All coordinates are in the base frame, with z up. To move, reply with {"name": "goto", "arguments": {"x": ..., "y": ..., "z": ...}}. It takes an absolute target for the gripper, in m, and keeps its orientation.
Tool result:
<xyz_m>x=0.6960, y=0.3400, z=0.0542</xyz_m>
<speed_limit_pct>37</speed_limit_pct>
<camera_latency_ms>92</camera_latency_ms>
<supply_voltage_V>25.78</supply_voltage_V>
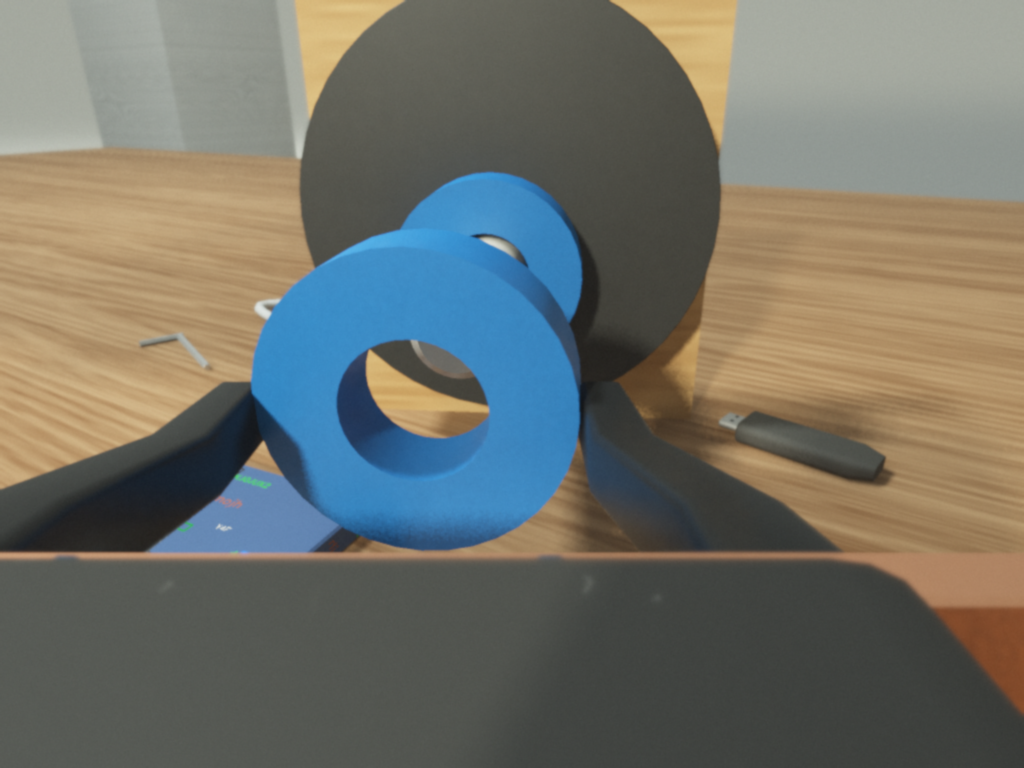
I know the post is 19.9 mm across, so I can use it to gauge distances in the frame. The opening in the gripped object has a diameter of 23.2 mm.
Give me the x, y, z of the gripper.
x=0.6960, y=0.3400, z=0.0542
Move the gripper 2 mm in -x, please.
{"name": "goto", "arguments": {"x": 0.6940, "y": 0.3400, "z": 0.0542}}
